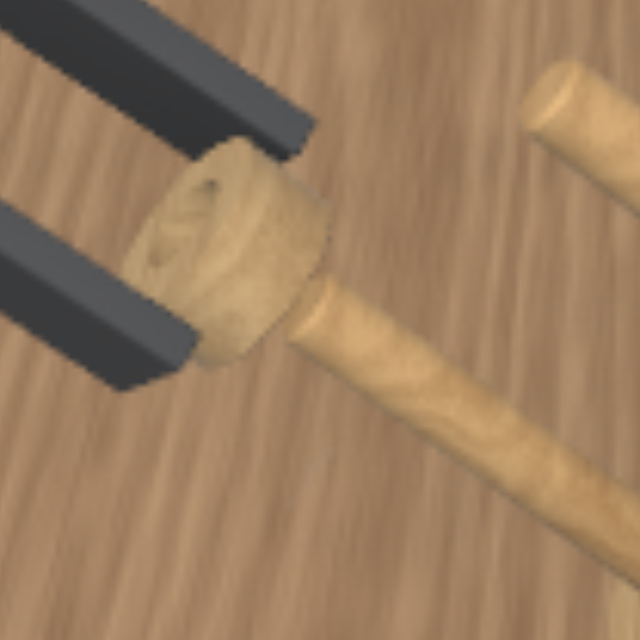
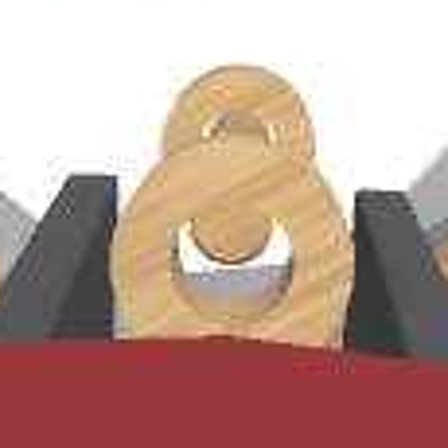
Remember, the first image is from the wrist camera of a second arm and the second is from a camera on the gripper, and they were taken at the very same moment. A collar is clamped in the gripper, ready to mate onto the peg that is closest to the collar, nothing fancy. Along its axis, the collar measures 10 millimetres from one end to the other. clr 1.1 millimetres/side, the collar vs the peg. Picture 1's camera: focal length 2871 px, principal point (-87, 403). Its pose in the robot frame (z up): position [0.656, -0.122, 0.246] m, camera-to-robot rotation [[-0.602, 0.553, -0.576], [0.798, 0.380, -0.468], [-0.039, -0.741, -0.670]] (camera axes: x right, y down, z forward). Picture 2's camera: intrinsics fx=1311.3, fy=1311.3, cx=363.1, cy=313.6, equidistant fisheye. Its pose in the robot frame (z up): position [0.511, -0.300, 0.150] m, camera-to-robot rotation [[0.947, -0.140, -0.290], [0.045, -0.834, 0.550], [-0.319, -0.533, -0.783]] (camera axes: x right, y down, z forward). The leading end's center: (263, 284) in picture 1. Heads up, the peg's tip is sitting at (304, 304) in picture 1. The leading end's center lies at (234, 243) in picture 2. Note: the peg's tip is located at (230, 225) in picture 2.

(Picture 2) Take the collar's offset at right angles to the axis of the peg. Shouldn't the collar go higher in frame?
Yes

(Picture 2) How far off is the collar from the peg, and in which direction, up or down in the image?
0.8 mm down
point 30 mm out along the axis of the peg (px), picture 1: (60, 131)
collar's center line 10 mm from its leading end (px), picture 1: (186, 226)
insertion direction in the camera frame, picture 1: [0.81, 0.54, 0.22]
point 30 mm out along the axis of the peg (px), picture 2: (223, 312)
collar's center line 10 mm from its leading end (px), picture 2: (232, 263)
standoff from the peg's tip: 4.4 mm
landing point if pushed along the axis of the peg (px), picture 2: (235, 233)
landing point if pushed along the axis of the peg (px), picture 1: (298, 309)

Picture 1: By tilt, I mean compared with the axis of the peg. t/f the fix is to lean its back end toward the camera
false
